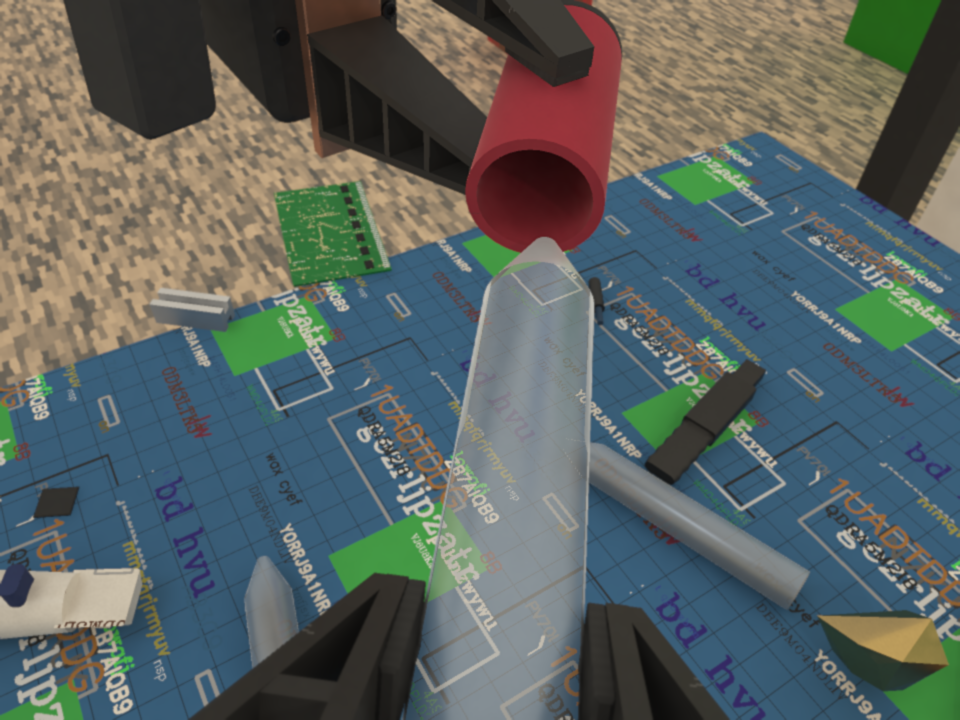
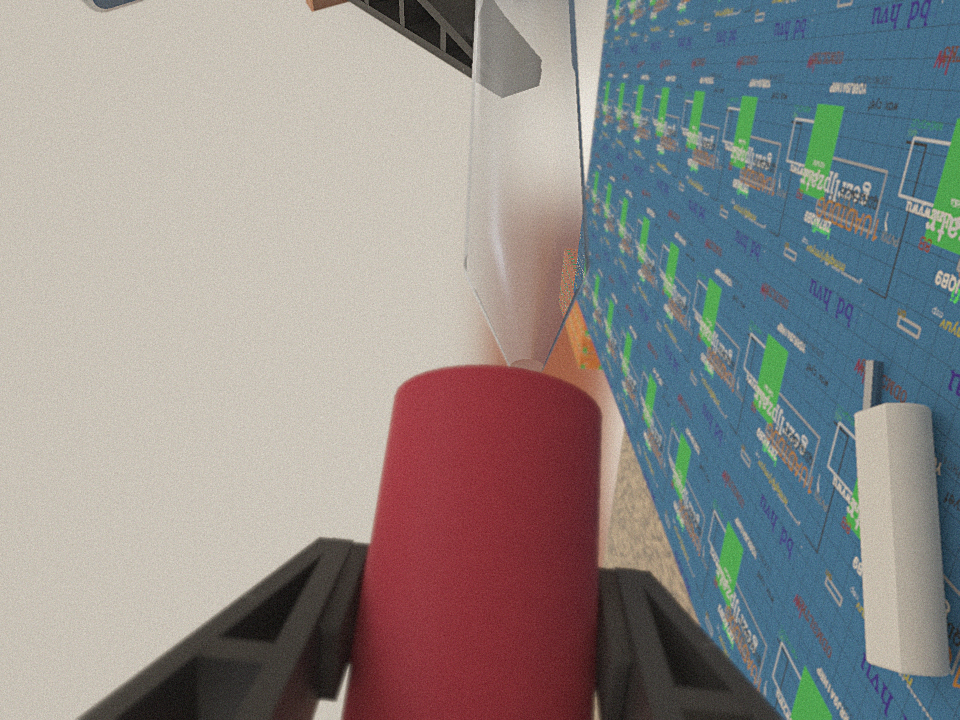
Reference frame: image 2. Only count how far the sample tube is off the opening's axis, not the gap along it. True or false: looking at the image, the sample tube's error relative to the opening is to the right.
True

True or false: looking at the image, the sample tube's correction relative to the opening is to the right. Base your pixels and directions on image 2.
False

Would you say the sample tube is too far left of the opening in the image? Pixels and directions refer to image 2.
No

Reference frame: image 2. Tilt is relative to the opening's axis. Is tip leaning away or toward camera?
toward

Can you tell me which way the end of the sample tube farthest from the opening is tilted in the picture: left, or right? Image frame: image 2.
Left

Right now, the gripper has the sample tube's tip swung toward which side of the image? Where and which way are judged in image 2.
Right

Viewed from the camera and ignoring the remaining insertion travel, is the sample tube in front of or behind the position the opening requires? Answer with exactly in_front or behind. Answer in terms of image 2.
behind

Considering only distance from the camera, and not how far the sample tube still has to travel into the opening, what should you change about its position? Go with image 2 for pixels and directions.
Move it closer to the camera

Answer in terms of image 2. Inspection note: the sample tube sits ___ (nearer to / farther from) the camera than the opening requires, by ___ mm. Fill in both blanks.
Farther from, 3.6 mm
